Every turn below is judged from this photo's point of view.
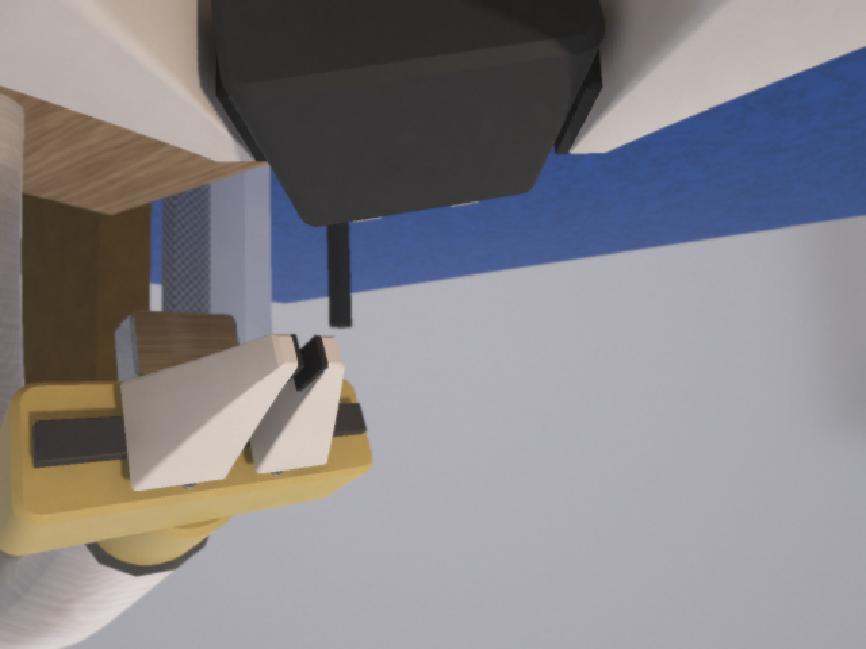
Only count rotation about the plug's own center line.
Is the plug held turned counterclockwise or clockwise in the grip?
counterclockwise
